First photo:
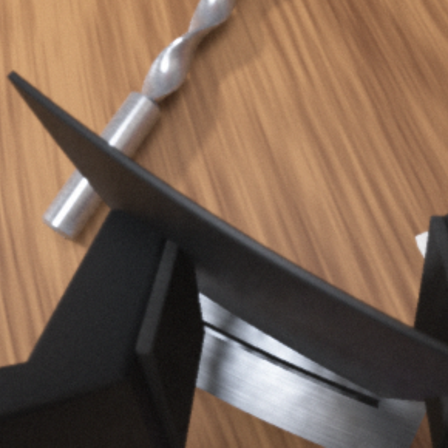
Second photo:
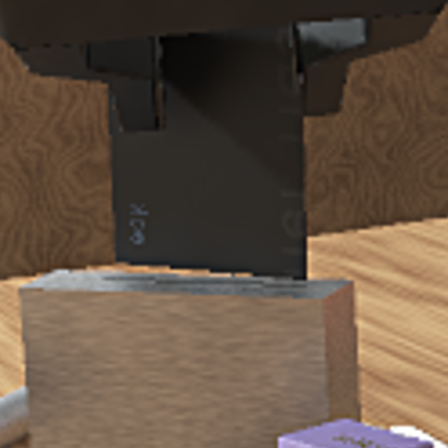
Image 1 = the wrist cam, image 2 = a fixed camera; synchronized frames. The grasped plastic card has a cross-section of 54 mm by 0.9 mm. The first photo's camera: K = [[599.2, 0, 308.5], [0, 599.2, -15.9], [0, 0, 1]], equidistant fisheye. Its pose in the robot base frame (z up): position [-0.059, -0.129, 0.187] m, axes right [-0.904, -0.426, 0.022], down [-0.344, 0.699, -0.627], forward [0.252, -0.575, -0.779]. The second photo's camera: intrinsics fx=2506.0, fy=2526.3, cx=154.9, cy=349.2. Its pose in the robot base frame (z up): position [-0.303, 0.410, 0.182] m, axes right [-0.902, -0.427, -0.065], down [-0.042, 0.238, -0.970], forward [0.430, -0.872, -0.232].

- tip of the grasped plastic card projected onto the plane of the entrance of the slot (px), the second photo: [209, 278]
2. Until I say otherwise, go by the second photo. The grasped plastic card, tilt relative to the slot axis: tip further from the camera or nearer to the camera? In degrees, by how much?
further, 1°
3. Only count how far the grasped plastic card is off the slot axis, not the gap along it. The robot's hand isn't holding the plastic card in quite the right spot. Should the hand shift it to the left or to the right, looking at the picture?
It should shift it to the left.
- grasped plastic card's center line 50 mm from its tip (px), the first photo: [264, 305]
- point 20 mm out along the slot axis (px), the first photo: [252, 345]
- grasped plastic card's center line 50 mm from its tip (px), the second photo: [202, 67]
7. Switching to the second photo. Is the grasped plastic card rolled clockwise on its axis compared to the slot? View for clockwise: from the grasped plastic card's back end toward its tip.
yes
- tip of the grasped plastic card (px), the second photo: [209, 271]
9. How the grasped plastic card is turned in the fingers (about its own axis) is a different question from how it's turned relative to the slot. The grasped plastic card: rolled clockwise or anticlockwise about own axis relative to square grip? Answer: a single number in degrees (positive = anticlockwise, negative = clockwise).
-31
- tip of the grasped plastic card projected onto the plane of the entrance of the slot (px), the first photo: [270, 335]
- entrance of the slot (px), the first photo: [259, 352]
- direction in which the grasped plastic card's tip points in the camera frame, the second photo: [0.04, 0.97, 0.25]
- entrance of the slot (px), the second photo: [201, 281]
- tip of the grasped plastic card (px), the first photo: [269, 334]
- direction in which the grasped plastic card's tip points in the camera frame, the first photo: [-0.05, 0.62, 0.79]
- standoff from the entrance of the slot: 2 mm
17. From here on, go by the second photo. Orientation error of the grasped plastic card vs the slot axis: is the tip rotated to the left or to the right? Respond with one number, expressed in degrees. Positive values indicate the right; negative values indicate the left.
-1
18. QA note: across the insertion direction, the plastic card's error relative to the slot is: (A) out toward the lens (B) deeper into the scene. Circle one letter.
B
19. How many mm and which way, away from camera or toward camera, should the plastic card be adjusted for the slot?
4 mm toward the camera.
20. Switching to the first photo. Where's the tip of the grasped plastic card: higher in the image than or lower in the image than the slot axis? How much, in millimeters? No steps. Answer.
higher, 4 mm
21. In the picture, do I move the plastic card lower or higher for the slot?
Move it lower in the picture.
